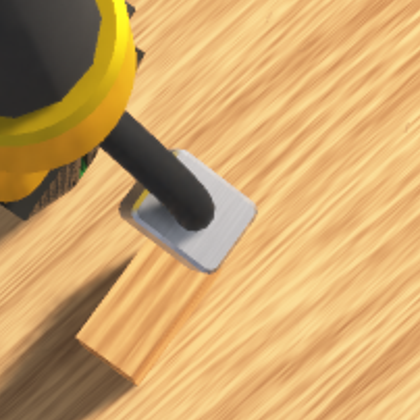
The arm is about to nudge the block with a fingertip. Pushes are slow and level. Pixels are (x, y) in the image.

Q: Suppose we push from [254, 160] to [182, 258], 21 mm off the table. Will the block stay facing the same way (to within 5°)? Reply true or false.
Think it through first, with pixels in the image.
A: In the image, it goes mostly down.
The center of mass is at [150, 304].
The push's line passes through the center of mass.
Pushing down, through the center of mass, slides it with almost no turn.
Answer: true
